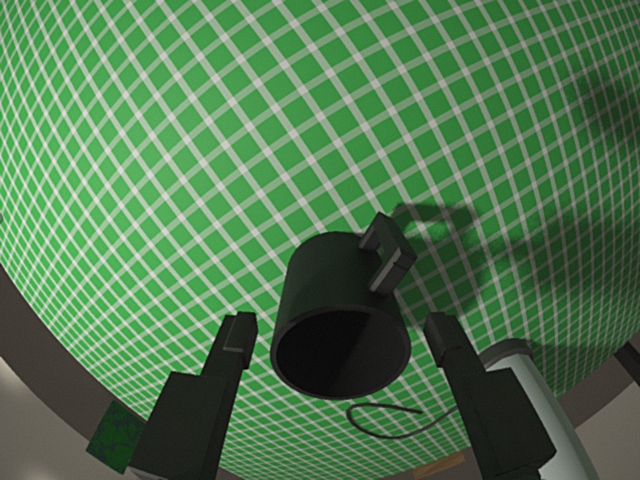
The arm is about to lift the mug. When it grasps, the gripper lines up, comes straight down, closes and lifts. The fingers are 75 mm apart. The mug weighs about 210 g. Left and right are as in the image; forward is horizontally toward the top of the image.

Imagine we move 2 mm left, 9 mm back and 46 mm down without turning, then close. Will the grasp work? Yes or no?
Yes
